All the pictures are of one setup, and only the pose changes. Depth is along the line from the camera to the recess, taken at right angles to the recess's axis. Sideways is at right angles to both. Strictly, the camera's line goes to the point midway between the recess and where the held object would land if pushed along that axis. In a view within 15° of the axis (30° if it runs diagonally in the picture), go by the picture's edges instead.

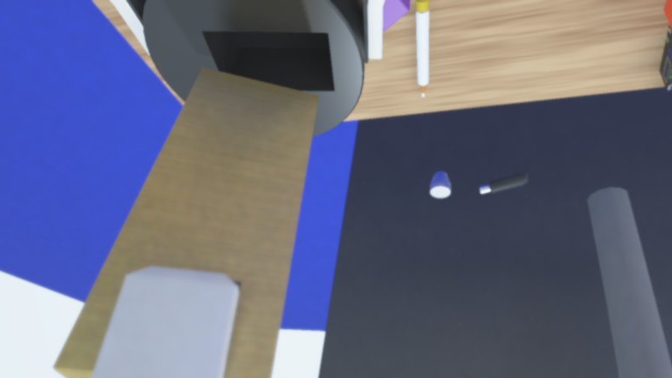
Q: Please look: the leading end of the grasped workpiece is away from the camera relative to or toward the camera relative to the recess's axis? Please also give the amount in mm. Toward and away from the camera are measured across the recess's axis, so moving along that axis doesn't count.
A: away, 4.3 mm
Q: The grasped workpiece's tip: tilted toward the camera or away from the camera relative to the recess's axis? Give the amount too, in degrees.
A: away, 7°
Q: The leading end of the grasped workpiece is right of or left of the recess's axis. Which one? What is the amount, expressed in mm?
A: left, 0.6 mm
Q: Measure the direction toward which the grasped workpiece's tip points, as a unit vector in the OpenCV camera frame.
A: [0.02, -0.81, 0.59]

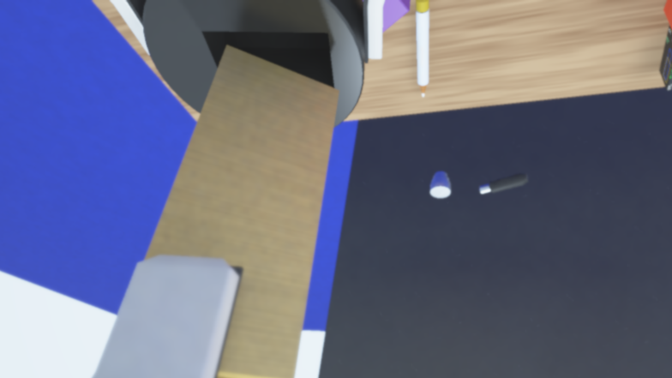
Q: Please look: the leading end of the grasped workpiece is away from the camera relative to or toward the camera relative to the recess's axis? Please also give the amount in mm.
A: away, 0.5 mm
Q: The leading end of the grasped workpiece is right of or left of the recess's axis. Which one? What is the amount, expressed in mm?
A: right, 2.8 mm
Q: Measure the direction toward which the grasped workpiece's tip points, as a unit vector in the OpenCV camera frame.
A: [0.07, -0.88, 0.47]
